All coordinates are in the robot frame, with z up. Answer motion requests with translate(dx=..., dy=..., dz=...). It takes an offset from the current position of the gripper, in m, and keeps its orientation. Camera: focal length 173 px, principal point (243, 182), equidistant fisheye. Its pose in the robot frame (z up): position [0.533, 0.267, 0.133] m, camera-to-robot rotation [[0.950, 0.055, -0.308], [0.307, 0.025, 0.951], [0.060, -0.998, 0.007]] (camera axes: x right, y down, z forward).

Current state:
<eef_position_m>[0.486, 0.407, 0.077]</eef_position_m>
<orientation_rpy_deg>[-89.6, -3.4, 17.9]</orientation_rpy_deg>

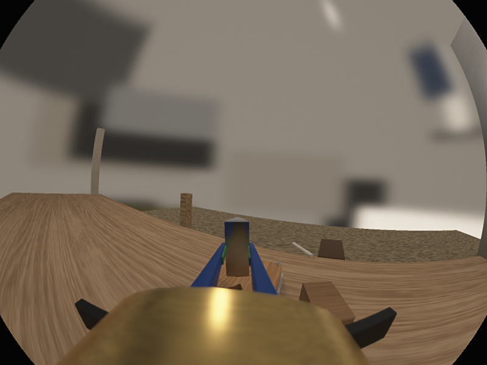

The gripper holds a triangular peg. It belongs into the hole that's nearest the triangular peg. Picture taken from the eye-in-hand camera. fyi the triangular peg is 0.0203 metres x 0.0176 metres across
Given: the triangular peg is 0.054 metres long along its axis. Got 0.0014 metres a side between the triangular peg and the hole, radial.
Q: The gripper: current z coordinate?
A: 0.077
